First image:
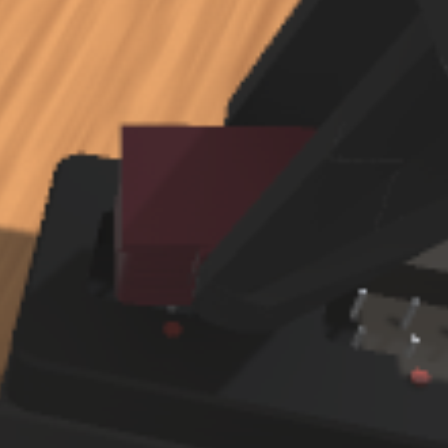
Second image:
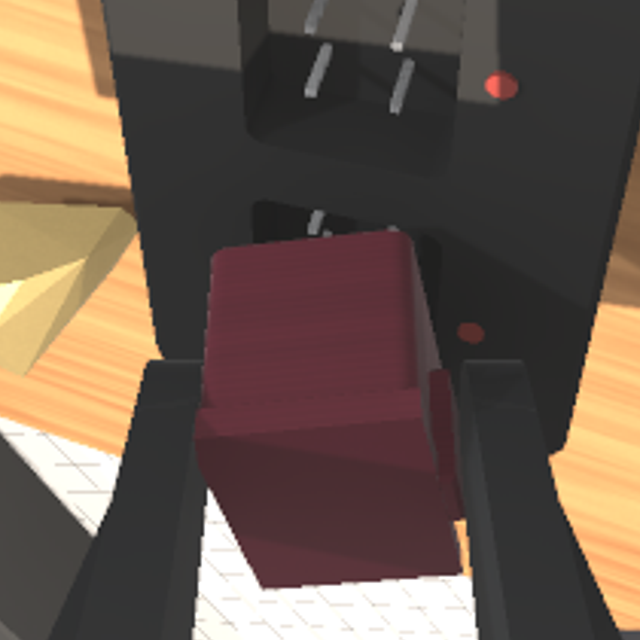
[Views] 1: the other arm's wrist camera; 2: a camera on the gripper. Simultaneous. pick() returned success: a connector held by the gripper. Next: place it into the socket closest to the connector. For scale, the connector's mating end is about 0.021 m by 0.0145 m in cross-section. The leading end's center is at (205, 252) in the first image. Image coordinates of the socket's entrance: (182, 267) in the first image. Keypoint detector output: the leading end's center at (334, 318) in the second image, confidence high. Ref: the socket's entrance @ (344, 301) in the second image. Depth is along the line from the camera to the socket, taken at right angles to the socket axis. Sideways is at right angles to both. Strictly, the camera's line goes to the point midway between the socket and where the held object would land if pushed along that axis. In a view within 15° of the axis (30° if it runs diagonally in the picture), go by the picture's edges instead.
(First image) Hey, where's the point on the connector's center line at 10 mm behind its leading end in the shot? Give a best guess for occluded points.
(219, 209)

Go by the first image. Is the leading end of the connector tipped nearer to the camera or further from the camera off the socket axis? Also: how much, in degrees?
15.1 deg further

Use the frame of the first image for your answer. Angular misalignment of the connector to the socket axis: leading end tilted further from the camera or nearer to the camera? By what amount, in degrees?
15.1 deg further

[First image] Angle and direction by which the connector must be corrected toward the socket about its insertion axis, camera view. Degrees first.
10.3° clockwise

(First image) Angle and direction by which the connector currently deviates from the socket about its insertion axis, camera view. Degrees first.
10.3° counterclockwise

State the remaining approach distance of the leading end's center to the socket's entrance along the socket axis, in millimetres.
3.1 mm

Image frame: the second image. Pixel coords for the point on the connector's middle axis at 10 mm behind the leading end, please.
(334, 440)

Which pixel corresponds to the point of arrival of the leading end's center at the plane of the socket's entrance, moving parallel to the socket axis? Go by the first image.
(199, 270)

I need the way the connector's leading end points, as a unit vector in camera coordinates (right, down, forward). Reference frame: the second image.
[0.00, -0.68, 0.73]

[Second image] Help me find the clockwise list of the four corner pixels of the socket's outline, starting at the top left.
(249, 196), (443, 238), (429, 395), (260, 355)

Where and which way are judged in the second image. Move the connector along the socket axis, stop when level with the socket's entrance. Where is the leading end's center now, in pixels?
(344, 285)

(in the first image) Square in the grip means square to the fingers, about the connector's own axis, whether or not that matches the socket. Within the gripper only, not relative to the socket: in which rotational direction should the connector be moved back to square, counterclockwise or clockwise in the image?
Clockwise

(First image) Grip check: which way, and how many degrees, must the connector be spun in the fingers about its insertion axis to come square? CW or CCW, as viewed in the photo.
CW 10.3°
